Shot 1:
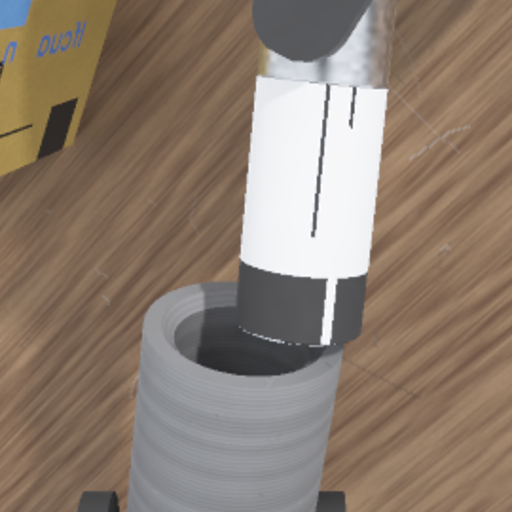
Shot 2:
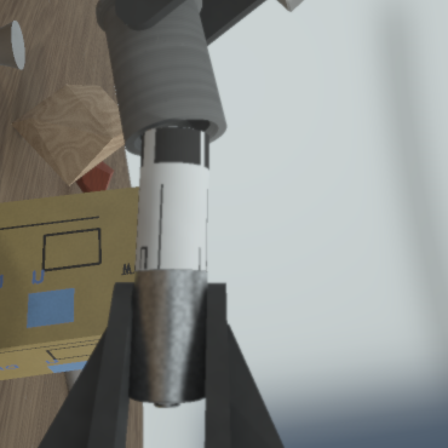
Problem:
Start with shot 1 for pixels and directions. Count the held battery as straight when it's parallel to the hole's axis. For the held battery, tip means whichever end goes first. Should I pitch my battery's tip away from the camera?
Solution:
Yes.
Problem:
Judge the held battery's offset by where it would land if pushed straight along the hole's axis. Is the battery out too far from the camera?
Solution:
No
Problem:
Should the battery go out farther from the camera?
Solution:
Yes
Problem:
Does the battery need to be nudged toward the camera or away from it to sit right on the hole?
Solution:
Away from it
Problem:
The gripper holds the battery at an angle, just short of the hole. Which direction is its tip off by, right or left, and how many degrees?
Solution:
Right, 2 degrees
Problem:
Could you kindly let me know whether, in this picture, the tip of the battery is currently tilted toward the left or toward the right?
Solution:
The tip is tilted toward the right.
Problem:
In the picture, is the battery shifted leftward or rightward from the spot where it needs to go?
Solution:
It's shifted rightward.
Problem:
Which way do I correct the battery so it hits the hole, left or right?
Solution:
left
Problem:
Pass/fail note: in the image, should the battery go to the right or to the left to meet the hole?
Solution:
To the left
